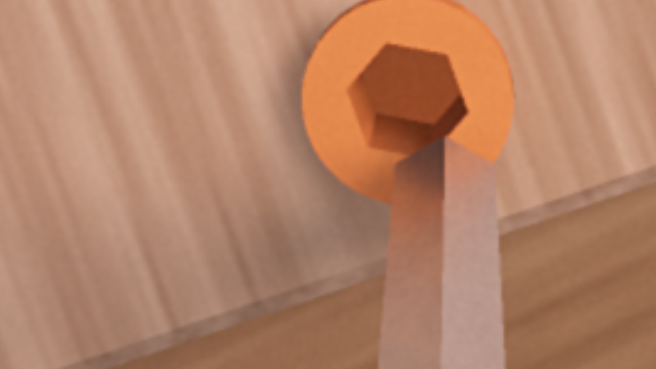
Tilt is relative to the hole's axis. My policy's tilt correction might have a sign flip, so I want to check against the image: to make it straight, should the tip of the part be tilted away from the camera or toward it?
The tip should be tilted away from the camera.

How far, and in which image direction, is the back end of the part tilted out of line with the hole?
2° to the right

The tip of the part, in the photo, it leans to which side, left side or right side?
left

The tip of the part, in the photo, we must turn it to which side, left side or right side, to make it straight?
right

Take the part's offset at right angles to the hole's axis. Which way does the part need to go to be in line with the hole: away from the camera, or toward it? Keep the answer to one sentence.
It needs to go toward the camera.

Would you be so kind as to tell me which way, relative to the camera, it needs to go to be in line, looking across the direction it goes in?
Toward the camera

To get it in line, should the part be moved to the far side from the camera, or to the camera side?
To the camera side, 6.7 mm.

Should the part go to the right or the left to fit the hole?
It should go to the left.

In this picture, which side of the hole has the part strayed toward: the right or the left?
It has strayed toward the right.

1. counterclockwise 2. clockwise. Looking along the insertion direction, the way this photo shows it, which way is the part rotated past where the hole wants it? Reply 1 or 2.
2

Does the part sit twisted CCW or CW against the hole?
It sits twisted 20° CW.

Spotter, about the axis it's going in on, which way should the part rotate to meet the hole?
Counterclockwise
